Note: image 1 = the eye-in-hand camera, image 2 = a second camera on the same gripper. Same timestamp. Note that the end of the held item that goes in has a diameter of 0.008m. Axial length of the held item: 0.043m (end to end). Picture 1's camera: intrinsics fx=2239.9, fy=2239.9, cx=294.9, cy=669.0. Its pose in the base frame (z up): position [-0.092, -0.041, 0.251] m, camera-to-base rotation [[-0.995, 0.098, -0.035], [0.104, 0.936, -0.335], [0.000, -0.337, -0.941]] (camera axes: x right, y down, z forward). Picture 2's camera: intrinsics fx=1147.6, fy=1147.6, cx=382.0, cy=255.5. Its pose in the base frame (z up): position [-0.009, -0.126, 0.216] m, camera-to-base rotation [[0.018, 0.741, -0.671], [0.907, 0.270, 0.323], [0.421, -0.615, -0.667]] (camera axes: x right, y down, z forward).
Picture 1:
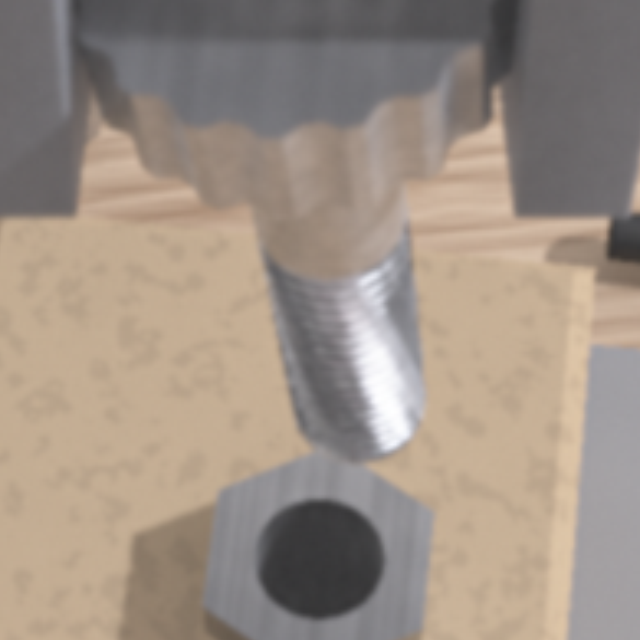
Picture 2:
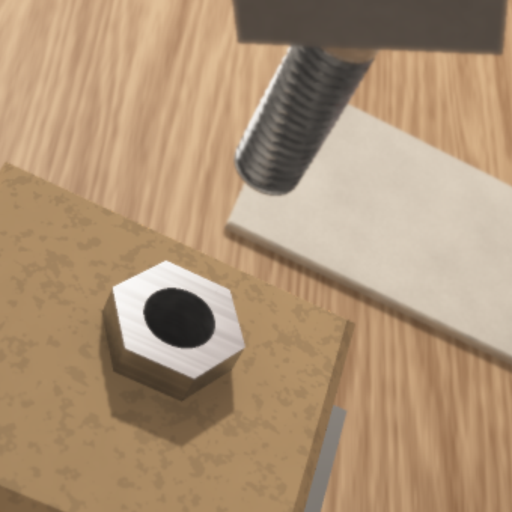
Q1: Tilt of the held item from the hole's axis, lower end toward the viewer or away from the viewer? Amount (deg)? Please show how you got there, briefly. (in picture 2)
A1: If it were straight, the held item would be seen about 49° from end-on
It's seen about 44° from end-on
Its top leans 49 - 44 = 5° toward the viewer, so its lower end points away from the viewer
Answer: 5 degrees away
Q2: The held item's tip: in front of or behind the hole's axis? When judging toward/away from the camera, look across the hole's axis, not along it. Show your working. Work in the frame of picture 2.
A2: Picture 2: lower end at (266, 168), hole at (179, 317)
Picture 1: lower end at (359, 406), hole at (319, 558)
Let g be the gap along the axis, d the offset away from picture 2's camera, and s the offset to the right in picture 2
s ≈ 0.8 mm
In picture 2 it looks 18.8 mm out along the axis: 0.65 g + 0.76 d = 18.8
In picture 1 it looks 2.2 mm across the axis (right is positive): 0.99 d - 0.14 s = 2.2
Solving: g = 26.2 mm, d = 2.3 mm
Answer: Behind
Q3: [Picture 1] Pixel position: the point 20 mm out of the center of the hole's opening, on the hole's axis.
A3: (322, 434)
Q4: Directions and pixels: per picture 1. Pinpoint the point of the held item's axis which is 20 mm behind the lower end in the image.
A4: (333, 231)
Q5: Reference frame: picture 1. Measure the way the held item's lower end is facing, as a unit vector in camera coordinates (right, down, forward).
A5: [0.09, 0.33, 0.94]
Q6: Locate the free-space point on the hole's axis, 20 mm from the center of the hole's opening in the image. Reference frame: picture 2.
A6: (233, 214)
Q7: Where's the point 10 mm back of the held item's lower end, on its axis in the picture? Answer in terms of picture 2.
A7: (298, 111)
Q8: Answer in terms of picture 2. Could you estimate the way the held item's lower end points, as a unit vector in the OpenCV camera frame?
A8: [-0.41, 0.54, 0.73]
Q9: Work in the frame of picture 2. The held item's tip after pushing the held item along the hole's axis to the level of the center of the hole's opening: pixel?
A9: (192, 308)
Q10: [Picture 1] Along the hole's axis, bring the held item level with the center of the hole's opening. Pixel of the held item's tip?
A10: (349, 574)
